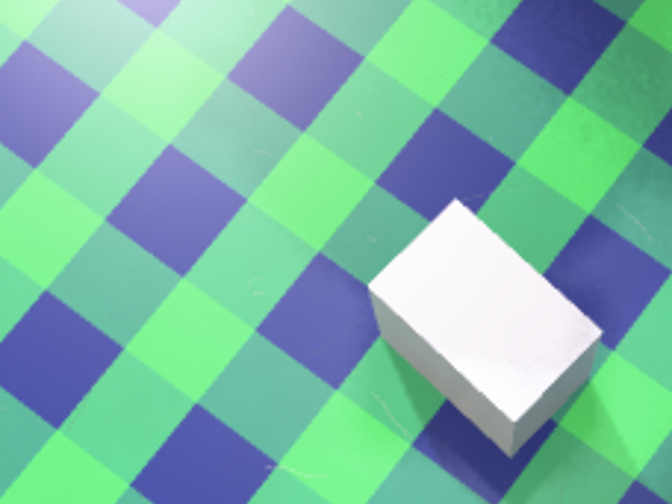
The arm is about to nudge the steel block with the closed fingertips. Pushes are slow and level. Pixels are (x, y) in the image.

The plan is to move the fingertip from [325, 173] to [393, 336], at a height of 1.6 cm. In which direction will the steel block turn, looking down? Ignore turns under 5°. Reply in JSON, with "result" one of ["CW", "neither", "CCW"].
{"result": "CCW"}
